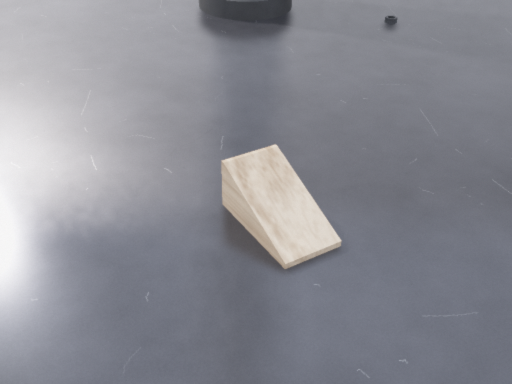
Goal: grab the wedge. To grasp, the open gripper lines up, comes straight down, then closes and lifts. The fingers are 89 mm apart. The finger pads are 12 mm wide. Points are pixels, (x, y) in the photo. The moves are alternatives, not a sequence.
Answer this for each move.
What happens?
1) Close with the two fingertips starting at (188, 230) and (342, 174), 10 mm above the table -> It's held firmly, and lifts cleanly.
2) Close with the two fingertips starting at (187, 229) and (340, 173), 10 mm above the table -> It's held firmly, and lifts cleanly.
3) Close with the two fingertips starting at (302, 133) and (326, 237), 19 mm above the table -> The fingers miss it, and close on air.
